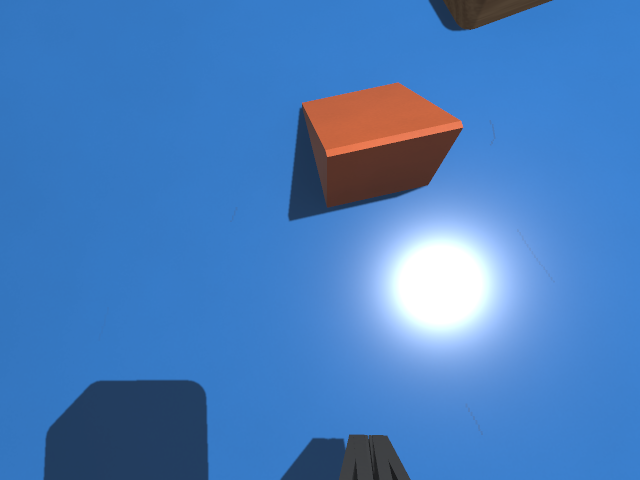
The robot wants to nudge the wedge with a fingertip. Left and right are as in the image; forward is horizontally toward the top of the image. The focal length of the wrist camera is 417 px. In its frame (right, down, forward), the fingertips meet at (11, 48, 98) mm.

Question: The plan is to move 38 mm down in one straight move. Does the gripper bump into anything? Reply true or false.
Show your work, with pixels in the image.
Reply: Path of the gripper's tip: (367, 443) to (356, 418)
Height above the table: 28 mm to -10 mm
After 28 mm, a finger hits the table at (355, 430).
Answer: true

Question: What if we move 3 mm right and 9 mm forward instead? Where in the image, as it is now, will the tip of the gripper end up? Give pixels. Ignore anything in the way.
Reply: (378, 403)

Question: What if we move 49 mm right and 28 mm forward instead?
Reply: (558, 322)

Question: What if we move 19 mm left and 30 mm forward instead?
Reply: (291, 315)

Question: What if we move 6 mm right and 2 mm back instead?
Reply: (395, 454)
